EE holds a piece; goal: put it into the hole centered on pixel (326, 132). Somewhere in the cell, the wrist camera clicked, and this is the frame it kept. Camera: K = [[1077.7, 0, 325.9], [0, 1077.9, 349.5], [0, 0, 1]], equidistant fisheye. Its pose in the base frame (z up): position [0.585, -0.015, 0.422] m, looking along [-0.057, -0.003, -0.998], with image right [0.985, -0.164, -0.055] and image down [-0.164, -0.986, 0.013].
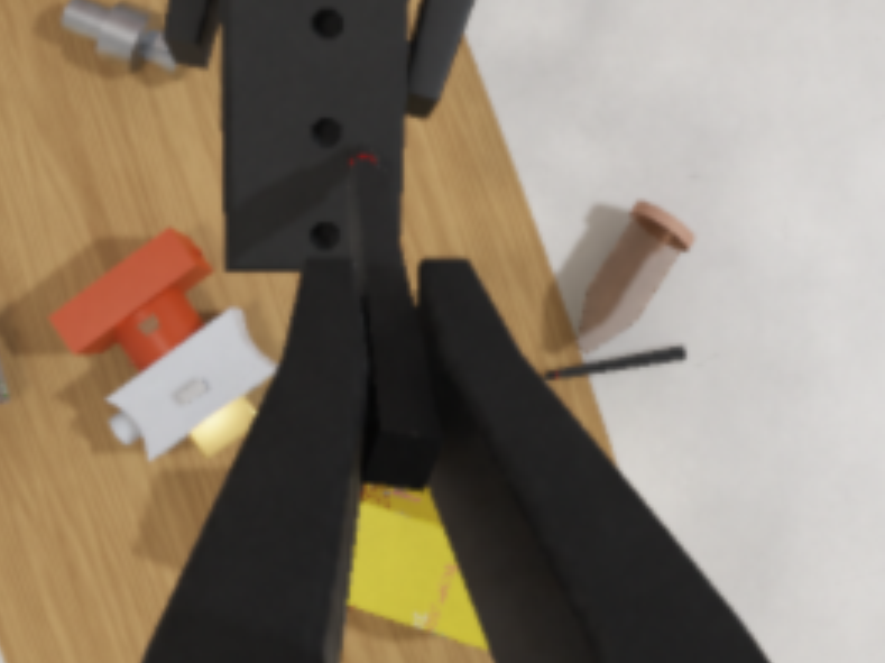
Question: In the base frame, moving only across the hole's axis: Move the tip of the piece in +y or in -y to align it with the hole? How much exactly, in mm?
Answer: 3 mm +y
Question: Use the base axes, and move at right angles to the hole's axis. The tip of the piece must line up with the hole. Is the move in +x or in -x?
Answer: -x
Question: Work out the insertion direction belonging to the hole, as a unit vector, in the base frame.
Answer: [0.00, 0.43, -0.90]
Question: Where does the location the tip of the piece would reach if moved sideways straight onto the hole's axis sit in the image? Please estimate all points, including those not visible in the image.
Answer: (326, 134)
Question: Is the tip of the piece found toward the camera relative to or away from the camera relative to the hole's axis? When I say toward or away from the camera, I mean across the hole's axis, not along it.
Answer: Away
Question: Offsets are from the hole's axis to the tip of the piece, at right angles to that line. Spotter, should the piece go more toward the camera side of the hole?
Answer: Yes
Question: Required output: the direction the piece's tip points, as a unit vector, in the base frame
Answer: [0.02, 0.59, -0.81]
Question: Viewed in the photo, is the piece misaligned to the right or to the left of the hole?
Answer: Right
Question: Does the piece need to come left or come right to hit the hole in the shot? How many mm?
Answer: Left, 4 mm
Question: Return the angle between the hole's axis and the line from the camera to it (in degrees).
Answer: 14
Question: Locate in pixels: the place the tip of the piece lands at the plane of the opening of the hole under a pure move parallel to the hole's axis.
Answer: (361, 154)
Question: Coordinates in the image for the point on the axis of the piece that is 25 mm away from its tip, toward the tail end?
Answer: (376, 259)
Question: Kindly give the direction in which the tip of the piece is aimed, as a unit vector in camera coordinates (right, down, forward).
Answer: [-0.03, -0.59, 0.80]
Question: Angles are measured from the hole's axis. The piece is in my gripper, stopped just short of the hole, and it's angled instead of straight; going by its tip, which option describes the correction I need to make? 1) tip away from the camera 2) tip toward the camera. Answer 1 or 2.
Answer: 1
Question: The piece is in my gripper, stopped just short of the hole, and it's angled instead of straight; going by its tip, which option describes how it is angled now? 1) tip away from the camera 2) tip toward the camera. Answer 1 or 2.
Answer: 2
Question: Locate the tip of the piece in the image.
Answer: (362, 156)
